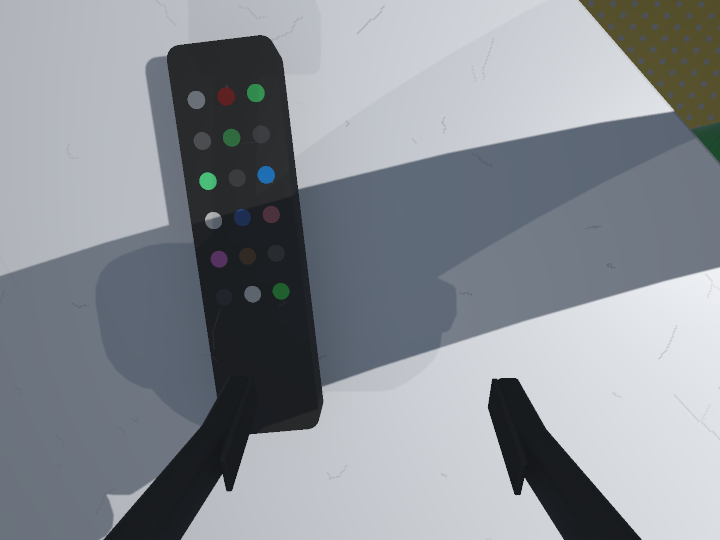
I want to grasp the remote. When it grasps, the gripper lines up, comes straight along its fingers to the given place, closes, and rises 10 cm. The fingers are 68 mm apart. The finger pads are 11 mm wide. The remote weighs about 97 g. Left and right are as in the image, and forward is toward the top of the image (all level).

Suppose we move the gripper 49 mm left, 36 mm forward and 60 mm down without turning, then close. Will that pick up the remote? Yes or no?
Yes

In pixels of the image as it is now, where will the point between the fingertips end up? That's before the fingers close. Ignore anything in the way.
(253, 250)

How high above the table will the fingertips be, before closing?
17 mm

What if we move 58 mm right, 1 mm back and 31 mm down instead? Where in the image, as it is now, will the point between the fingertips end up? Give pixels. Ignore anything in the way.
(535, 362)

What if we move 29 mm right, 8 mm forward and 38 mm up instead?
(511, 425)

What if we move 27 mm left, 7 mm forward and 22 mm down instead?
(292, 346)

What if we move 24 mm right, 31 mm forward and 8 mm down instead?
(452, 281)

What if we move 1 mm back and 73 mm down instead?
(372, 329)

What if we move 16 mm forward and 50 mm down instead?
(372, 304)

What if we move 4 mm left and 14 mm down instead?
(361, 374)

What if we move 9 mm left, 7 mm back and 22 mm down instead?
(346, 387)
